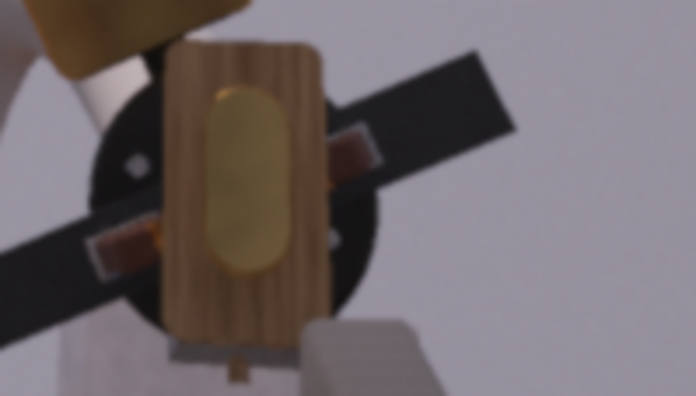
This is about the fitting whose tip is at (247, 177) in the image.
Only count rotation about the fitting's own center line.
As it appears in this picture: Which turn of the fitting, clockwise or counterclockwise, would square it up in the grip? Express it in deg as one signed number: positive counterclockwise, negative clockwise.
24
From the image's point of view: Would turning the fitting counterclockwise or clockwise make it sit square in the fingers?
Counterclockwise
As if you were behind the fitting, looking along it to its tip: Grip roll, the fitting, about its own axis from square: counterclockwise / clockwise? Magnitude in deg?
Counterclockwise, 24 deg
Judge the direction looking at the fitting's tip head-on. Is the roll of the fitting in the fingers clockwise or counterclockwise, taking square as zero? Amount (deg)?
Clockwise, 24 deg
